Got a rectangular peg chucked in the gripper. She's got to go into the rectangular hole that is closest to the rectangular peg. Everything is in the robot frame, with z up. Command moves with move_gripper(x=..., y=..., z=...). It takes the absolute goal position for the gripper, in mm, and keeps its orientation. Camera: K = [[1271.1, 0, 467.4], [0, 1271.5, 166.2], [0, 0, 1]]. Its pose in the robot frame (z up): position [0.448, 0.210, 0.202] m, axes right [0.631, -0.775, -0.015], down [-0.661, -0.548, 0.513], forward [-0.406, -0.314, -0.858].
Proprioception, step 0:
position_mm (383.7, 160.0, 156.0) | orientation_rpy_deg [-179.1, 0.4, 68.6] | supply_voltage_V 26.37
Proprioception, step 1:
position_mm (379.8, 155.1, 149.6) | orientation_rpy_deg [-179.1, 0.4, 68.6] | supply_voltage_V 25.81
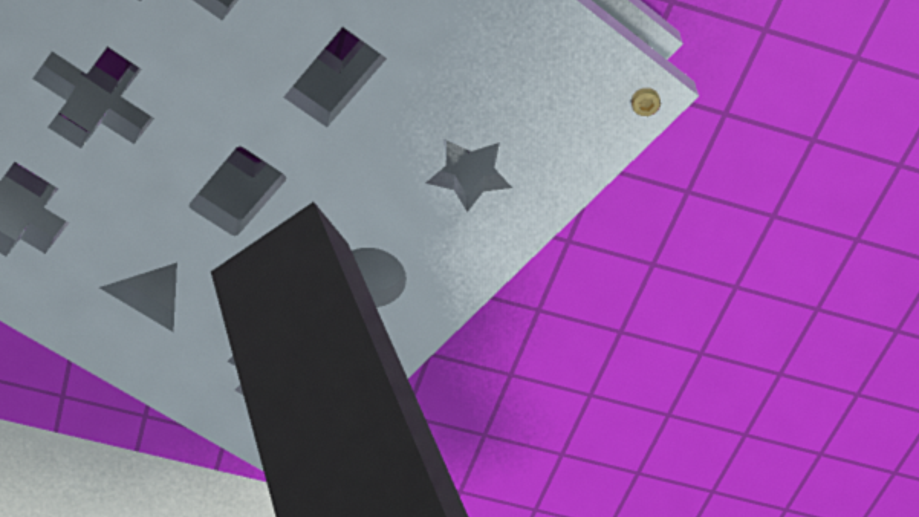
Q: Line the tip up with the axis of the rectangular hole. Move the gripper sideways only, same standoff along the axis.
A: move_gripper(x=382.1, y=154.5, z=149.6)
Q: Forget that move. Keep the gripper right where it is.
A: move_gripper(x=379.8, y=155.1, z=149.6)
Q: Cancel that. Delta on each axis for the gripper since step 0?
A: (-3.9, -4.9, -6.4)
